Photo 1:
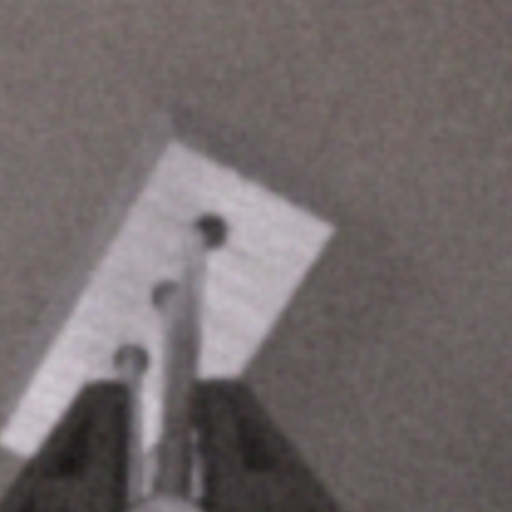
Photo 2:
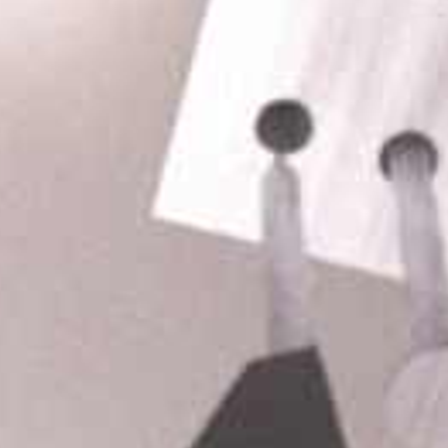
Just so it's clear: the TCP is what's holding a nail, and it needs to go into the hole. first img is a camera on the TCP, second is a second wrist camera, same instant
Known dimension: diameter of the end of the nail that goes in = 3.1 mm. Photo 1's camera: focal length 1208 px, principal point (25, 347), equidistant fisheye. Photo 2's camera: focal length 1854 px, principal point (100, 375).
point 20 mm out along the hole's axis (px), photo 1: (220, 298)

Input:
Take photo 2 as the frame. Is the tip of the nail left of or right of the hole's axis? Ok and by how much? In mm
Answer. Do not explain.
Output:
left, 0.4 mm
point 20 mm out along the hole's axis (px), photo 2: (281, 223)
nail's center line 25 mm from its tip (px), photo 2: (287, 309)
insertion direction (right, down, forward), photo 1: [0.09, -0.44, 0.89]
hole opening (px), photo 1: (210, 232)

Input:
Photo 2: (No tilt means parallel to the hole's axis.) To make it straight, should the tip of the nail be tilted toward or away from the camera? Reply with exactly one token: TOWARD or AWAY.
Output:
AWAY

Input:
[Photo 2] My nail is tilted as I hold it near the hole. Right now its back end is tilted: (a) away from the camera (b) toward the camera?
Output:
a
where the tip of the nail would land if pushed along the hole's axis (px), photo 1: (194, 225)
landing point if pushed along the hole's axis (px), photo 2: (278, 152)
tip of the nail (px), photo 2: (278, 157)

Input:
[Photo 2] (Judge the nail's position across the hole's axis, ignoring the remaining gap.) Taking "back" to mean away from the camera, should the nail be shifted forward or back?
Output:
forward

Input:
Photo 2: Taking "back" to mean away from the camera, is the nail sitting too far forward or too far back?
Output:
too far back
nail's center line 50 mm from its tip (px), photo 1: (175, 448)
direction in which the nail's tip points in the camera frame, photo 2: [0.06, -0.50, 0.86]

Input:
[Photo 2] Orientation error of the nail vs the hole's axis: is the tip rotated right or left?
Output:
left

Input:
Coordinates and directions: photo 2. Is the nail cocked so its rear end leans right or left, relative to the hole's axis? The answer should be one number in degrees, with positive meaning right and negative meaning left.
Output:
2
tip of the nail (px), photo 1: (195, 228)
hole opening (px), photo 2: (284, 127)
